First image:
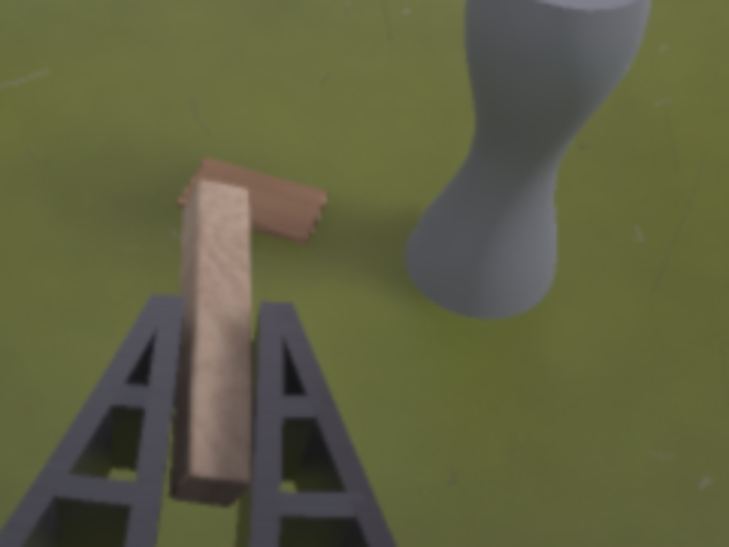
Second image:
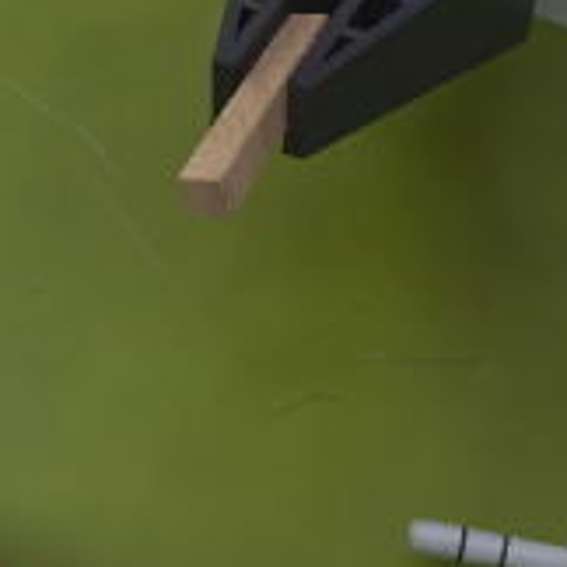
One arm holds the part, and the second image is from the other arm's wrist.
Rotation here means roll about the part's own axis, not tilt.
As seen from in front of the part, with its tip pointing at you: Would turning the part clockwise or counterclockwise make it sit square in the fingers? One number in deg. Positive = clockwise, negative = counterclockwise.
15
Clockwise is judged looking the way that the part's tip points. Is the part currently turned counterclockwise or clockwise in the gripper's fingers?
clockwise
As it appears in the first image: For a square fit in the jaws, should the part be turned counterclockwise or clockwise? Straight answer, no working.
counterclockwise
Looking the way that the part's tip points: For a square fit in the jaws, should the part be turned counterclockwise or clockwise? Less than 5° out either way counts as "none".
counterclockwise
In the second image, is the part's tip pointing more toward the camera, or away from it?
toward
